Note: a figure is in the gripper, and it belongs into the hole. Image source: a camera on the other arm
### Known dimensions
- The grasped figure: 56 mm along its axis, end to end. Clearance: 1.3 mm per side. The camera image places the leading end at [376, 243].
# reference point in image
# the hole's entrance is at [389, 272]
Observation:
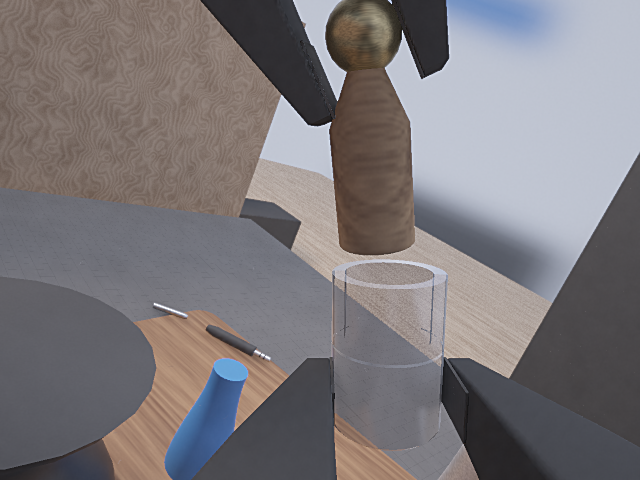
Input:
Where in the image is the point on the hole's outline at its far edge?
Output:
[388, 262]
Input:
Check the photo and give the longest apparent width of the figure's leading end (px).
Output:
72 px
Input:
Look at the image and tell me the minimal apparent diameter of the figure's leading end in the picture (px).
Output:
22 px
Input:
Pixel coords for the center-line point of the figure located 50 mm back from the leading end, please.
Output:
[362, 25]
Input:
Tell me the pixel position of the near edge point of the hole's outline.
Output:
[389, 284]
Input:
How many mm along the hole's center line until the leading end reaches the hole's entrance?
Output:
6.2 mm
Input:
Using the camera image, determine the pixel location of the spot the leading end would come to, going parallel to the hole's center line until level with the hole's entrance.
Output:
[376, 267]
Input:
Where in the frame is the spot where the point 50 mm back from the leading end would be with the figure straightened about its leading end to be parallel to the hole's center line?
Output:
[381, 29]
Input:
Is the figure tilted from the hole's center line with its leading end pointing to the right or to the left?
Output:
Right
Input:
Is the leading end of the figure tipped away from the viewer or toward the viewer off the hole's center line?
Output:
Away
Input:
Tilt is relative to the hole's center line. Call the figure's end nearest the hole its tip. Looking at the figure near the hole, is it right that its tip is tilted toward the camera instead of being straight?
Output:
No
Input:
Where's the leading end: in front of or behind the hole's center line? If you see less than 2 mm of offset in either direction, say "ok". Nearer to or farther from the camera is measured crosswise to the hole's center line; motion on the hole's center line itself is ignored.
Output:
Behind
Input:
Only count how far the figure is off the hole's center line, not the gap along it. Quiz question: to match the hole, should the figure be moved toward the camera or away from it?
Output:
Toward it
